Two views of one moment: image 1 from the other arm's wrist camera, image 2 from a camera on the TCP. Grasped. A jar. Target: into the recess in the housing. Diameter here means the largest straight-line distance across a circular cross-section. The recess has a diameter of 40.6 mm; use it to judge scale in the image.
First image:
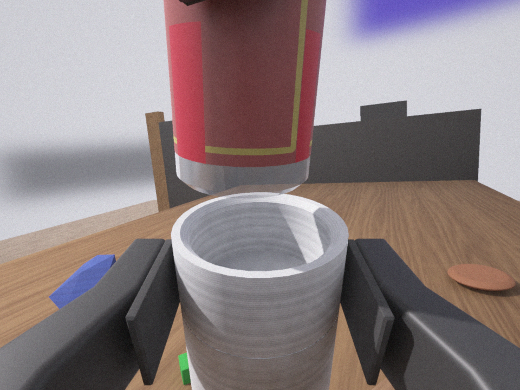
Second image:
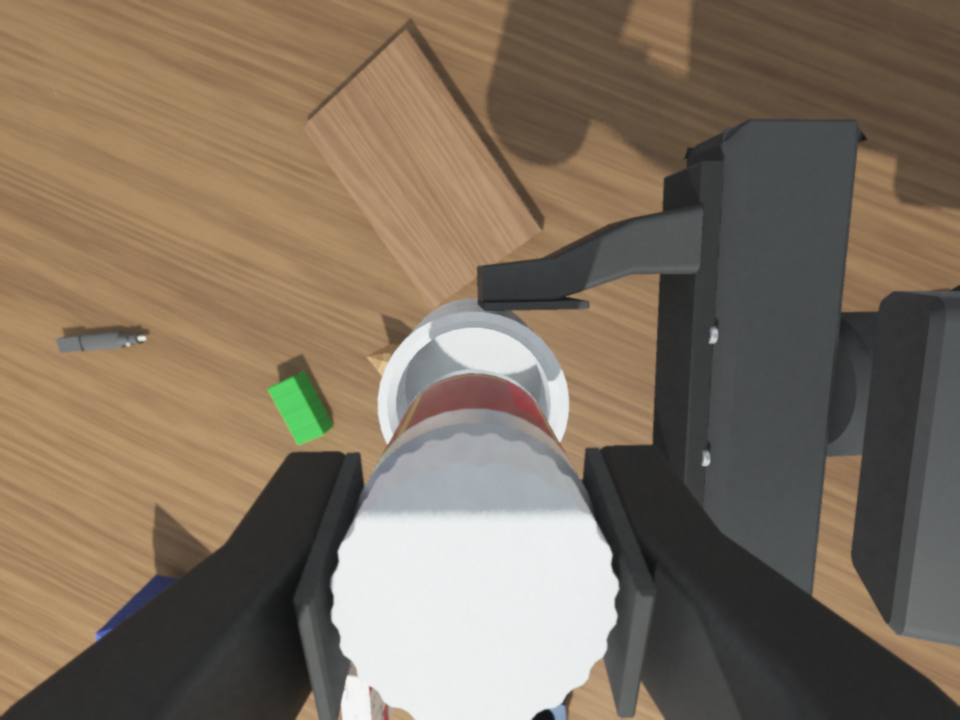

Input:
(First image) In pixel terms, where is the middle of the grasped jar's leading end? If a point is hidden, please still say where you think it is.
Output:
[243, 177]

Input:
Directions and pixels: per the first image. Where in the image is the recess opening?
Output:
[259, 223]

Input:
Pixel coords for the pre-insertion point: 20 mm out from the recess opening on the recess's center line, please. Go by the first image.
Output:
[259, 155]

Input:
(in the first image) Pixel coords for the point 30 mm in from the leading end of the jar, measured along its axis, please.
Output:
[245, 53]

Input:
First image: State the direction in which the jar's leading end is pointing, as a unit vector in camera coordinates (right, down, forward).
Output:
[-0.04, 0.93, 0.37]

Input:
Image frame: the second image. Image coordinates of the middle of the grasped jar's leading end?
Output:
[474, 440]

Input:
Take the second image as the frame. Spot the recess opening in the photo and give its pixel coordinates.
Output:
[473, 407]

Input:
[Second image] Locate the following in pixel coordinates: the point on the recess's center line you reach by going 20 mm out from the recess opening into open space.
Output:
[474, 430]

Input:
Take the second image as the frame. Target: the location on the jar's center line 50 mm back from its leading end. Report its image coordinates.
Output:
[474, 542]

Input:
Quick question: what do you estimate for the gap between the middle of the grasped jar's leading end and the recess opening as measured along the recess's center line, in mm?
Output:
13.9 mm

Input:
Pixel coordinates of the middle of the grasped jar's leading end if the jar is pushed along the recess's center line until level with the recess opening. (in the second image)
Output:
[473, 423]

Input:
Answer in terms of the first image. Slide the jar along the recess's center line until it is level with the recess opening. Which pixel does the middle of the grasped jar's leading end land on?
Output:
[244, 223]

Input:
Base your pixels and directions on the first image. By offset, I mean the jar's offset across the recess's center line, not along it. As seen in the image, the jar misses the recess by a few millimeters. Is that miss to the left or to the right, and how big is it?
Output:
To the left, 4.4 mm

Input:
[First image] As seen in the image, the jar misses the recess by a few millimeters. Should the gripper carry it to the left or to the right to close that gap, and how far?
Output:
To the right, 4.4 mm

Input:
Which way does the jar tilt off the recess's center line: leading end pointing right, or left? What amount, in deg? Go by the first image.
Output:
Left, 2°

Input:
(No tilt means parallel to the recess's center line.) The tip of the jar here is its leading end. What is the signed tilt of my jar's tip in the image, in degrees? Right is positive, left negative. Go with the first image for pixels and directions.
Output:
-2°

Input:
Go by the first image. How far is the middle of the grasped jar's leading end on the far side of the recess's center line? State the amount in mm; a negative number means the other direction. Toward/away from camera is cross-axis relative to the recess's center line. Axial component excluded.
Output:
0.2

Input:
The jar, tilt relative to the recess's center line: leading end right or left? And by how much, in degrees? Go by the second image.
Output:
0°
